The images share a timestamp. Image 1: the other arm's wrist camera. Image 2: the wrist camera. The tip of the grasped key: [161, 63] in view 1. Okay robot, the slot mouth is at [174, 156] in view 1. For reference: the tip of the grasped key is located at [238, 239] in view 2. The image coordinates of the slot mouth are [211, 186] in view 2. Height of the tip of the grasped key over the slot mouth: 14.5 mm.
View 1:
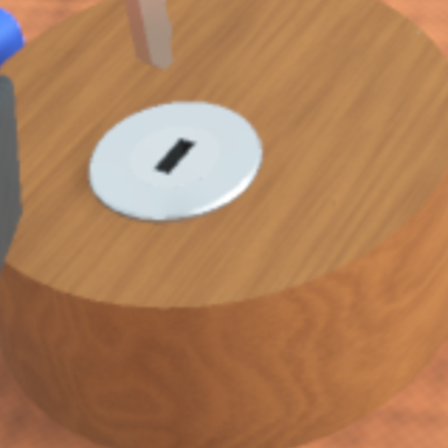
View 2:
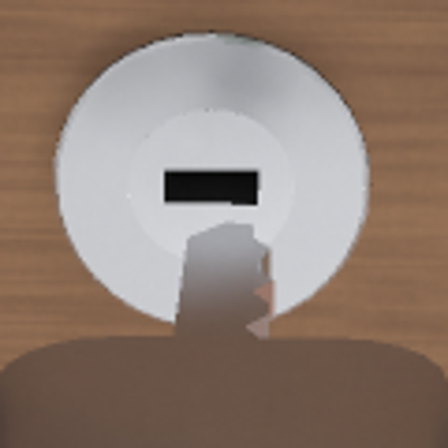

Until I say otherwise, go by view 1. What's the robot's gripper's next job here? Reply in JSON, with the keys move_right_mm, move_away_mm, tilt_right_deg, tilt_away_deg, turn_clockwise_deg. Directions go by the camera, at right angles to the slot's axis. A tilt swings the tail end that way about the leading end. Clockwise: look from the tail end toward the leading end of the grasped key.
{"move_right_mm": -0.4, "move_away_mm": -3.0, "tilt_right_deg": 1, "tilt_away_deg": -1, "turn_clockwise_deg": 0}
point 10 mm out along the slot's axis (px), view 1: [165, 102]
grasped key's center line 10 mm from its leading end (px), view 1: [149, 5]
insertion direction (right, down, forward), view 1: [0.06, 0.83, 0.55]
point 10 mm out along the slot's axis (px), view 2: [205, 235]
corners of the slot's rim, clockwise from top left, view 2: [164, 169], [258, 170], [258, 204], [164, 203]
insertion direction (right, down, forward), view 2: [-0.02, -0.32, 0.95]
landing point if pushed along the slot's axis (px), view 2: [244, 168]
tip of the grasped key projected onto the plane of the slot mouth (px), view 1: [175, 142]
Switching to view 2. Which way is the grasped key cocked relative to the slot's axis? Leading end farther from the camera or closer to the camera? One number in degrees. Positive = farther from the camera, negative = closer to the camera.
+2
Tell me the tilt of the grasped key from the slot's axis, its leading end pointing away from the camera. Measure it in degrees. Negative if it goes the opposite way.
+2
